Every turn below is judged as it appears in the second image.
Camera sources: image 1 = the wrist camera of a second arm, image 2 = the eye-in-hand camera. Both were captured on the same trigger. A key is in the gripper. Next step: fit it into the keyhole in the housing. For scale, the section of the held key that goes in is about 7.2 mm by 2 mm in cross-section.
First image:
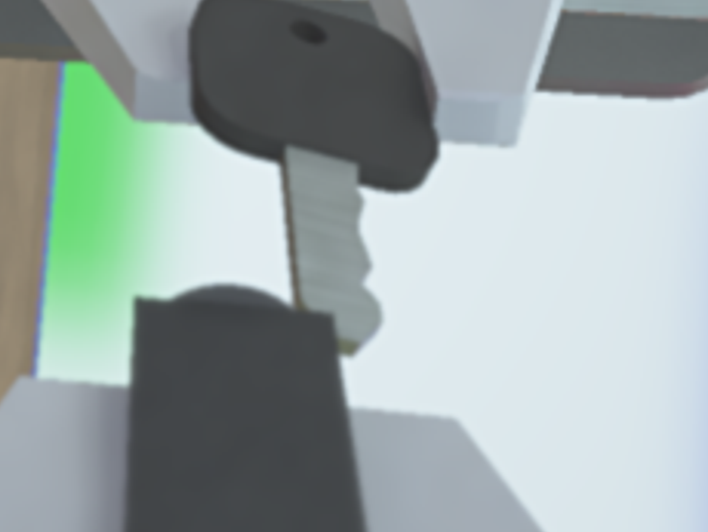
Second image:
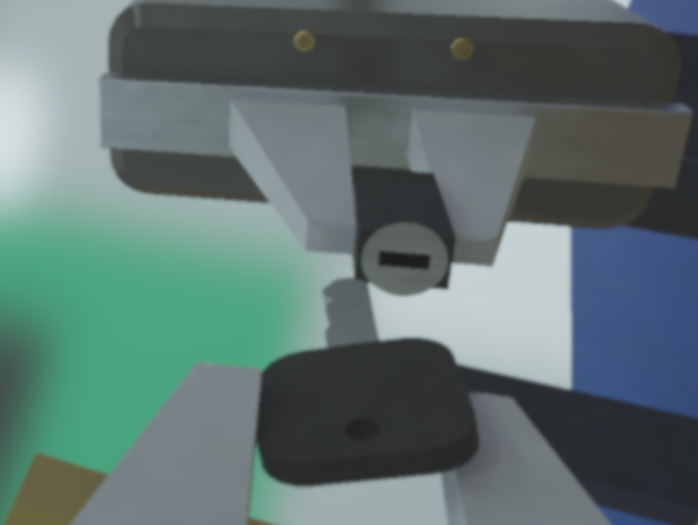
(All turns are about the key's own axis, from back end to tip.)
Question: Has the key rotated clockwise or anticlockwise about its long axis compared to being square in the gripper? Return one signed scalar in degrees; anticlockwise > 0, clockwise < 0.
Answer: +14.7

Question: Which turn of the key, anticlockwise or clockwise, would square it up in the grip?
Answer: Clockwise
